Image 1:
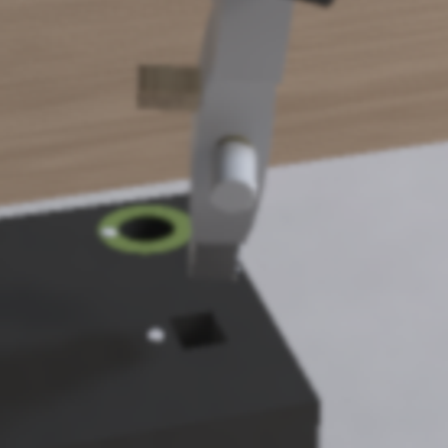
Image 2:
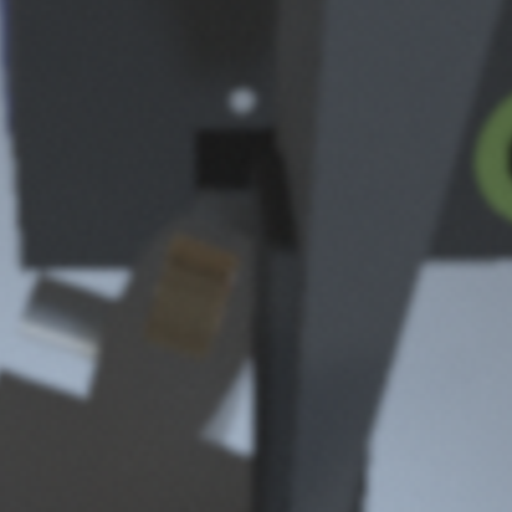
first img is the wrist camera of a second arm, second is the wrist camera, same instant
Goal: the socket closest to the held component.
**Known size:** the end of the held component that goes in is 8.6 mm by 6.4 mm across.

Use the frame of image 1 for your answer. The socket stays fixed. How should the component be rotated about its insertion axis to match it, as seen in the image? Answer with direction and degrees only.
counterclockwise 14 degrees
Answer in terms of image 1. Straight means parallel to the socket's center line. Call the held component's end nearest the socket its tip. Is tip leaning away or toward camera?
away
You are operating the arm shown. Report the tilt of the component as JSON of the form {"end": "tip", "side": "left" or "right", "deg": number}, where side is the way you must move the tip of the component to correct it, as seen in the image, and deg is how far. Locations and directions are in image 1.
{"end": "tip", "side": "right", "deg": 5}
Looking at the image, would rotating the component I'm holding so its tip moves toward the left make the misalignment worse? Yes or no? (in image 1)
Yes
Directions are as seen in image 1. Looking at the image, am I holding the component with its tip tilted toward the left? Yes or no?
Yes
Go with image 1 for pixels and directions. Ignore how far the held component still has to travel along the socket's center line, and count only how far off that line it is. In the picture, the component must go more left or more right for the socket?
More left
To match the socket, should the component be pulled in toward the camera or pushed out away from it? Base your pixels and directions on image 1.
Pushed out
